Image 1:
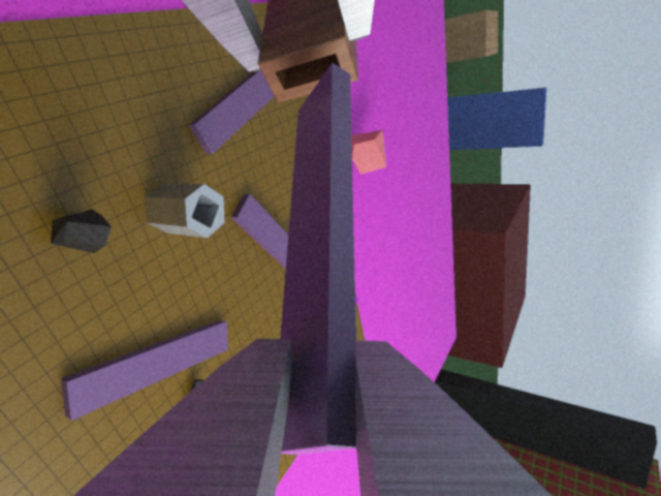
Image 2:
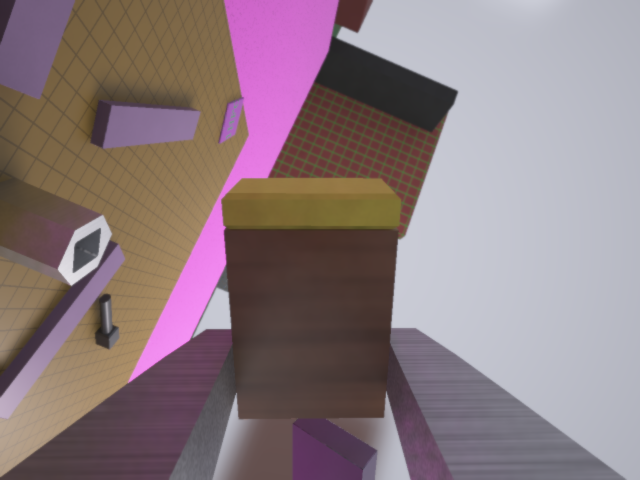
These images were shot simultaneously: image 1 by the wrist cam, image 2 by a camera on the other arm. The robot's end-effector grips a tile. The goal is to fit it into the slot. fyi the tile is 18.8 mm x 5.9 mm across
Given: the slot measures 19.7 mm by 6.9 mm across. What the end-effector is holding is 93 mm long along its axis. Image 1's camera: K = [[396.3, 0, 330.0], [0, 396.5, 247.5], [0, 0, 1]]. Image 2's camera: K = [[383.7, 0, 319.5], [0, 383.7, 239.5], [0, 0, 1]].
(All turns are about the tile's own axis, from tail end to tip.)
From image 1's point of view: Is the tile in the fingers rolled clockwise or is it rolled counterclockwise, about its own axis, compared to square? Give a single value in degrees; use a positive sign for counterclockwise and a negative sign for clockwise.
-32

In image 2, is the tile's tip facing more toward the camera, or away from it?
toward

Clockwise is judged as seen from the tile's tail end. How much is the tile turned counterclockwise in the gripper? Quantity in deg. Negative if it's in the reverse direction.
-32
